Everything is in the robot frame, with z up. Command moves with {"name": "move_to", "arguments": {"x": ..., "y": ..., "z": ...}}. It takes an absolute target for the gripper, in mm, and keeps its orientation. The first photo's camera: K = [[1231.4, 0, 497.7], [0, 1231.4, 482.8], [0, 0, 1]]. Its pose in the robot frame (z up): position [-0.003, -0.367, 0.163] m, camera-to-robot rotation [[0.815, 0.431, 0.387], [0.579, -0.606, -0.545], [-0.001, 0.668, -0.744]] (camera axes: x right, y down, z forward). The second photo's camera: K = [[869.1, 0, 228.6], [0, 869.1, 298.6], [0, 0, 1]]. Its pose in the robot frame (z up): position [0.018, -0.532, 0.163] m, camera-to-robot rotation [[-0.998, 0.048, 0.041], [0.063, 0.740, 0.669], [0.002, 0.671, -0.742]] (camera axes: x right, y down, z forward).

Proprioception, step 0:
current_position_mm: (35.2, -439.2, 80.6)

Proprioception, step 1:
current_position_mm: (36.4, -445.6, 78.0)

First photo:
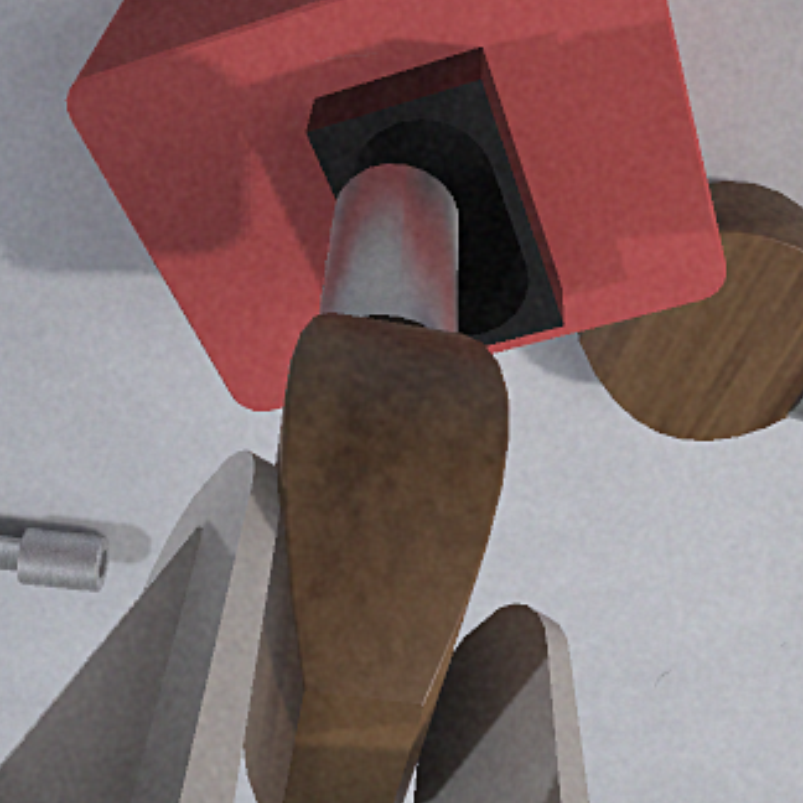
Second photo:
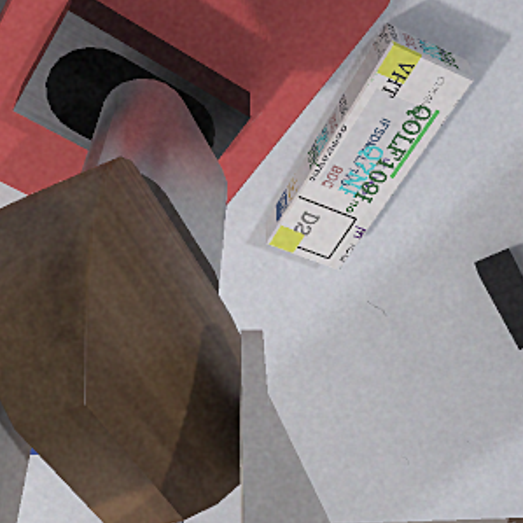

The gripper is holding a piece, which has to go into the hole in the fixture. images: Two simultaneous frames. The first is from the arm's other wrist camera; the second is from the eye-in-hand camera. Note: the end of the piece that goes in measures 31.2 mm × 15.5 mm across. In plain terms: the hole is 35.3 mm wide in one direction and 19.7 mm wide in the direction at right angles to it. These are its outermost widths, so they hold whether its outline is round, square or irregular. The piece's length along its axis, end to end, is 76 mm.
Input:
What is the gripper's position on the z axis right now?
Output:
78.0 mm
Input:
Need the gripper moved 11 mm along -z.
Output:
{"name": "move_to", "arguments": {"x": 36.4, "y": -445.6, "z": 67.0}}
